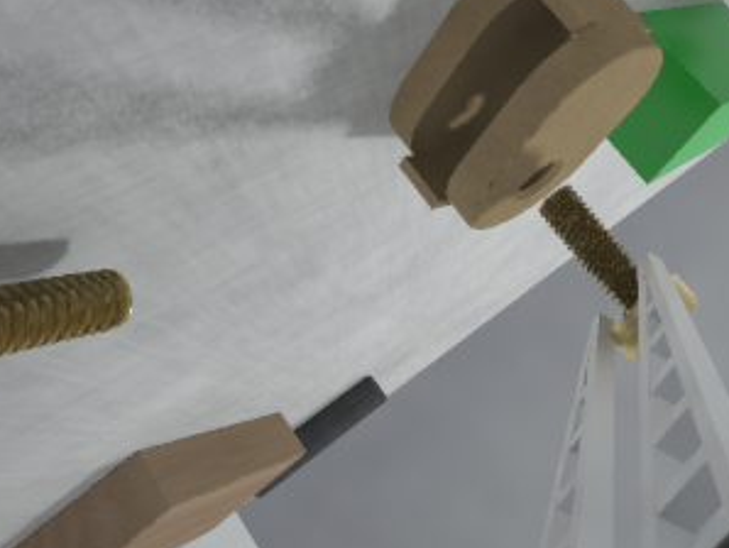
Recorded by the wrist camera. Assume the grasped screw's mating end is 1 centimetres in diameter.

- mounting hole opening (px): (539, 180)
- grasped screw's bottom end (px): (554, 197)
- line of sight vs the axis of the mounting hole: 75°
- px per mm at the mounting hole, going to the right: 4.5
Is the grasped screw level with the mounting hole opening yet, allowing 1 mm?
no
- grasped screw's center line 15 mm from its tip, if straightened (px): (597, 249)
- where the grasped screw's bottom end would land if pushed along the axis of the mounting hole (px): (539, 180)
